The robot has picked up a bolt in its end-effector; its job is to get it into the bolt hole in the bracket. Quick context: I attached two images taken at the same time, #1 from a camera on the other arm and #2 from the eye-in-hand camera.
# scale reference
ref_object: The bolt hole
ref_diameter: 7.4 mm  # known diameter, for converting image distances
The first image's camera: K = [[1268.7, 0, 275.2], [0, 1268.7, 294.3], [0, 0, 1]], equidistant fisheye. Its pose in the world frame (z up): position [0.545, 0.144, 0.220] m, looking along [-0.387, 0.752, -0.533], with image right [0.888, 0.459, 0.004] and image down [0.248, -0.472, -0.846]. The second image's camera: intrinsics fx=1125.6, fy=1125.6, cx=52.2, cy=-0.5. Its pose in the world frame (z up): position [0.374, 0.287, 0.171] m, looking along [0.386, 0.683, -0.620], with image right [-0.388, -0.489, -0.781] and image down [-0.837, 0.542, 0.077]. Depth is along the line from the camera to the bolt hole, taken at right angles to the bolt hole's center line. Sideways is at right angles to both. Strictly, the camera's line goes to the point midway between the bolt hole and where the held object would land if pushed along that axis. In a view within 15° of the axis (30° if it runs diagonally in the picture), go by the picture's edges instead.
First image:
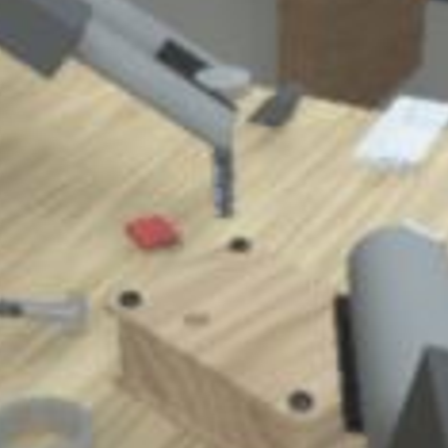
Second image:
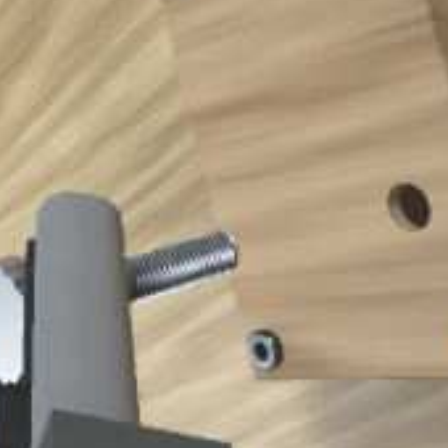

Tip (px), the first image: (224, 214)
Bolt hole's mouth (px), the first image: (196, 319)
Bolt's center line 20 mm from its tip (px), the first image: (223, 147)
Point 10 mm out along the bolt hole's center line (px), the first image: (195, 288)
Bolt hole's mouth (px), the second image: (408, 207)
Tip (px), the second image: (224, 251)
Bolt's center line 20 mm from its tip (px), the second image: (118, 284)
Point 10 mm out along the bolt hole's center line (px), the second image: (368, 220)
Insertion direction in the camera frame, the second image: [0.78, -0.08, 0.62]
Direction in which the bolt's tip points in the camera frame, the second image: [0.78, -0.08, 0.62]
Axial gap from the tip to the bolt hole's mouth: 29.1 mm
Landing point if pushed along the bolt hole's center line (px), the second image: (351, 211)
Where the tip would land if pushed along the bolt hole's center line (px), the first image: (226, 305)

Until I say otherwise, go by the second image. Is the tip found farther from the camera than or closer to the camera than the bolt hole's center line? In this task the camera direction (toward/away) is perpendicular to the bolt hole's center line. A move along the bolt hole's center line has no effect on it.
Farther

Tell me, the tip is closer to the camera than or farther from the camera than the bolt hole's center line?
Farther
